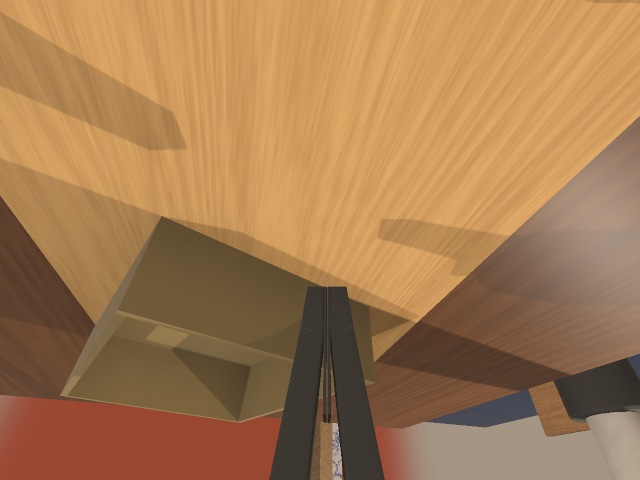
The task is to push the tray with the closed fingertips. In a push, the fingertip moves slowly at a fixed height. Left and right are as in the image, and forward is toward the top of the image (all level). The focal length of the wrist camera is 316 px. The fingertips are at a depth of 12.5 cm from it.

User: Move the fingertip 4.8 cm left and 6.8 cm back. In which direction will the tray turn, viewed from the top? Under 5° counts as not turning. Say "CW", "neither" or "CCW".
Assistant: neither

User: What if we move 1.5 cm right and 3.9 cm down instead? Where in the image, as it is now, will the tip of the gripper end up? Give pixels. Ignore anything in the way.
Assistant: (358, 223)

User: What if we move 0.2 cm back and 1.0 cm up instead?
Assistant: (326, 323)

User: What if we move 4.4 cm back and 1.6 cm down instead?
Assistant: (325, 311)

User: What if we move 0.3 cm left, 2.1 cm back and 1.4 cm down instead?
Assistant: (320, 292)
